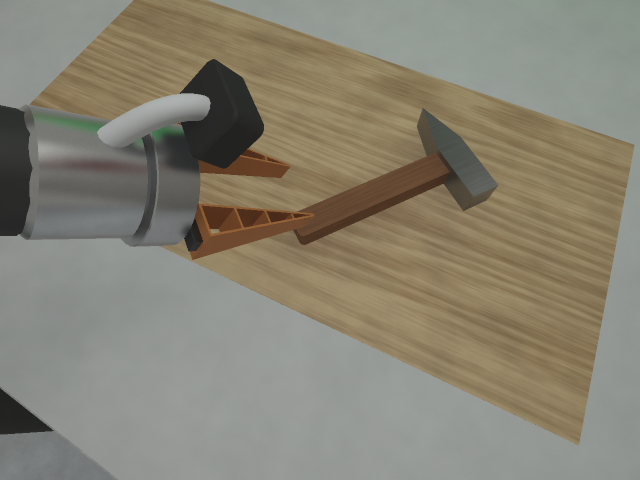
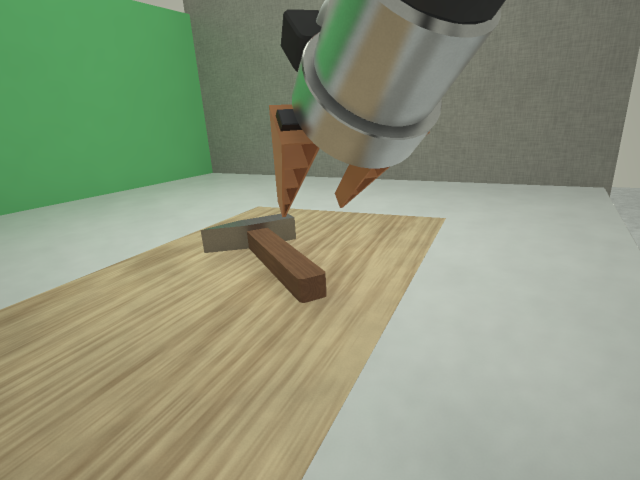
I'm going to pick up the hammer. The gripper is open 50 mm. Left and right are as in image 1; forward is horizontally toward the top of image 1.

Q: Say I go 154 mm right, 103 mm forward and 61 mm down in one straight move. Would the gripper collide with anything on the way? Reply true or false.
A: true
